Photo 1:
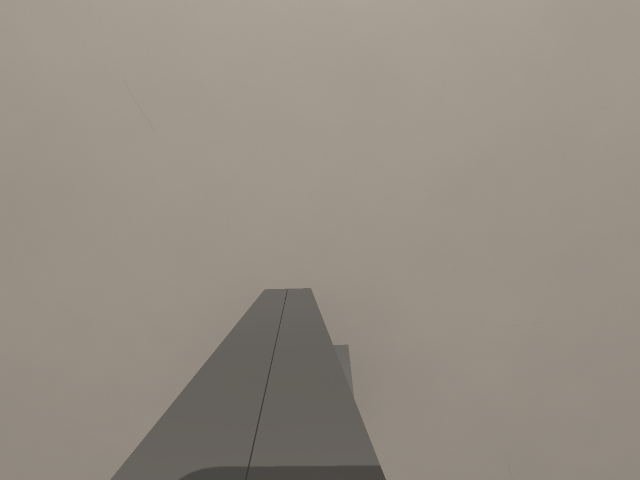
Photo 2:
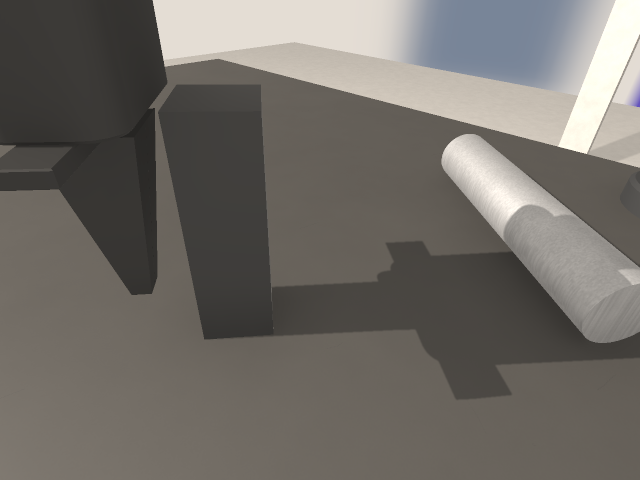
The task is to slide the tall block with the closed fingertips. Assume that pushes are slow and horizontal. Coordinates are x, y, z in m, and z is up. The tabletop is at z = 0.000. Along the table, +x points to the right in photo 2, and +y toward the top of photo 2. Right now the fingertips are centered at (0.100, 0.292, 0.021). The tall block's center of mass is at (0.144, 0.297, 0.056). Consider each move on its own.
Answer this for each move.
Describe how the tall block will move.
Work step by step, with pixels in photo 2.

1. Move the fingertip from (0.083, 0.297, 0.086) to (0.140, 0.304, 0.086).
Center of mass: (230, 223)
Path: (74, 159) to (216, 156)
The push is 0.086 m up, and the edge of the base is 0.018 m past the center of mass.
Tipping takes table friction over about 0.2, and most tables have more.
Answer: It starts to tip over.

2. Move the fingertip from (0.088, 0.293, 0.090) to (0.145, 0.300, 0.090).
Center of mass: (230, 223)
Path: (79, 153) to (226, 150)
The push is 0.090 m up, and the edge of the base is 0.017 m past the center of mass.
Tipping takes table friction over about 0.2, and most tables have more.
Answer: It starts to tip over.
